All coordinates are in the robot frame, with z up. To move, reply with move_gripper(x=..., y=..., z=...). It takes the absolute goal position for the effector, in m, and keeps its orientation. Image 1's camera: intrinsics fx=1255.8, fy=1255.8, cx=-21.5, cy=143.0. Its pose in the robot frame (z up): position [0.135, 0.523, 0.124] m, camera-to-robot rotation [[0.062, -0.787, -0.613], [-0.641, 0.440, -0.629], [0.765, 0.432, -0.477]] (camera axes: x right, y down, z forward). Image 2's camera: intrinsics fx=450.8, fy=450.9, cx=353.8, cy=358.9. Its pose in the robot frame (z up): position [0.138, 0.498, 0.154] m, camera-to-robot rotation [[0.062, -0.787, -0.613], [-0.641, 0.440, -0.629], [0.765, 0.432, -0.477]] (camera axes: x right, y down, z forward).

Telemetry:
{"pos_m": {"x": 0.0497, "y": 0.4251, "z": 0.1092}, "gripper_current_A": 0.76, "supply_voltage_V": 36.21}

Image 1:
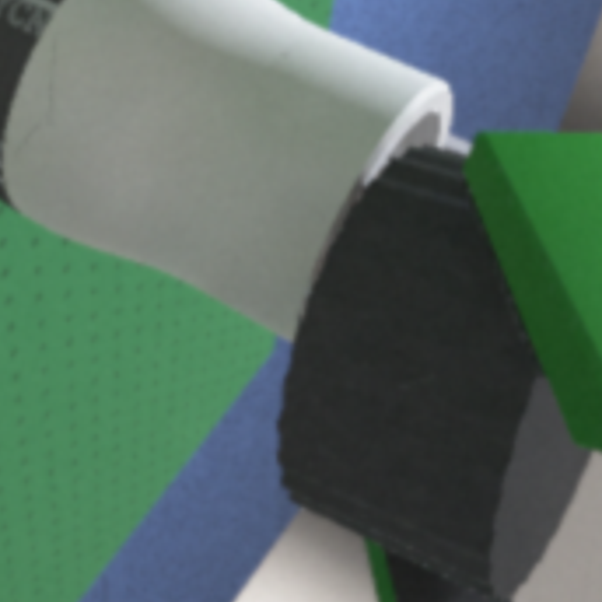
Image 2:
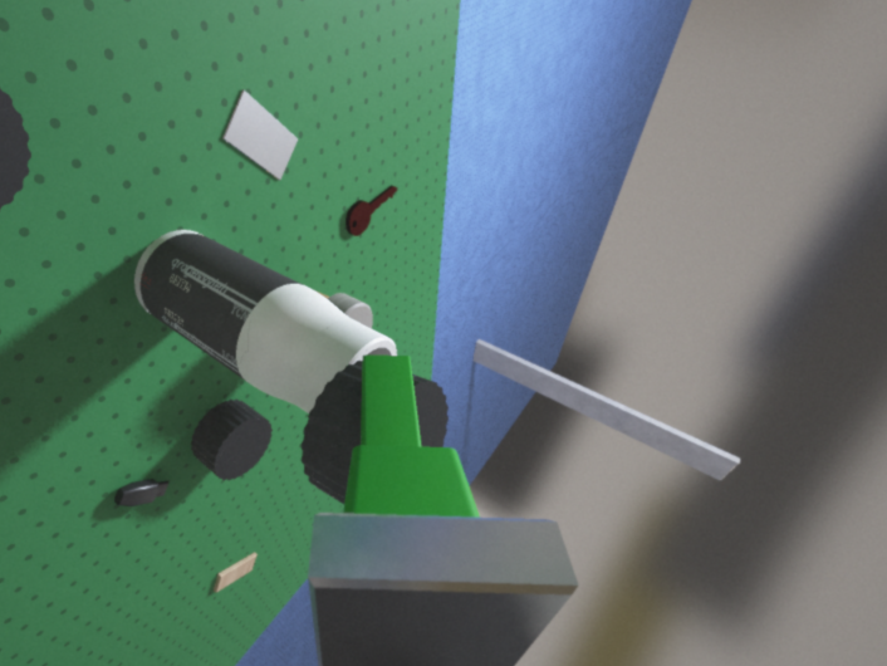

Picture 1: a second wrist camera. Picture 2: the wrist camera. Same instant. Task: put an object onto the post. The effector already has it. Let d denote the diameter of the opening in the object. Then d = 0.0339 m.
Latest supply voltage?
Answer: 36.21 V

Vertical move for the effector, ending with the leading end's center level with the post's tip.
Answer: move_gripper(x=0.0497, y=0.4251, z=0.1031)
